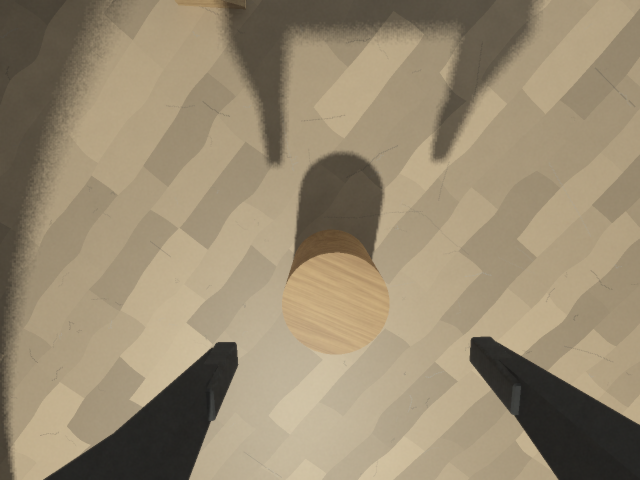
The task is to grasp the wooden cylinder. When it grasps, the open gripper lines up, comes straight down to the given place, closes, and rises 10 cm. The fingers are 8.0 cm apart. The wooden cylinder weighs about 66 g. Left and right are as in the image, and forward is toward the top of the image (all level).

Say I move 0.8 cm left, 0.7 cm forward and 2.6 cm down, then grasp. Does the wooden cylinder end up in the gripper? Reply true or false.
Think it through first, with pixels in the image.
Open fingertips: (231, 307) and (424, 303)
Their height above the table: 7.1 cm
Way in: clear.
Between the pads: nothing. They close 0.9 cm short of it.
Answer: false
